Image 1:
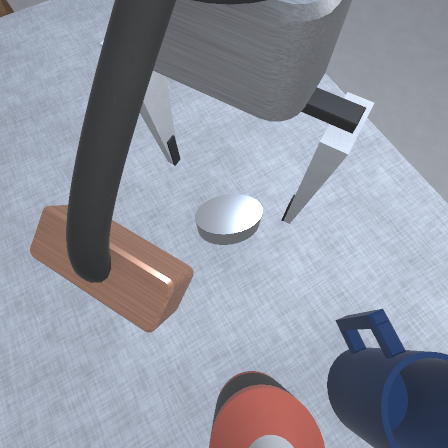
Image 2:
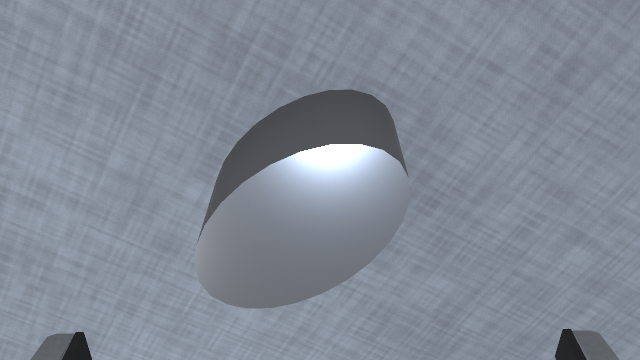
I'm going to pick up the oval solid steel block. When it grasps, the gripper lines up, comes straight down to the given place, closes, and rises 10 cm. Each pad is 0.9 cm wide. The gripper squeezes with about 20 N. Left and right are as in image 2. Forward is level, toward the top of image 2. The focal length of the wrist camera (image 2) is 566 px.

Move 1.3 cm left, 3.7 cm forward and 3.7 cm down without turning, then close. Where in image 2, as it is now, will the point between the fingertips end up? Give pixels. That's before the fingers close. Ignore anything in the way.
[271, 122]

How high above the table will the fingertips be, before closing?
2.3 cm

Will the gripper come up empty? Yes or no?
Yes

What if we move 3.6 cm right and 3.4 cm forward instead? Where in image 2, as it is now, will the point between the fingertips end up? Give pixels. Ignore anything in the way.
[511, 214]

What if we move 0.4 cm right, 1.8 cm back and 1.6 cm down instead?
[338, 346]

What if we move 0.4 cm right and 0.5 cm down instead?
[341, 328]
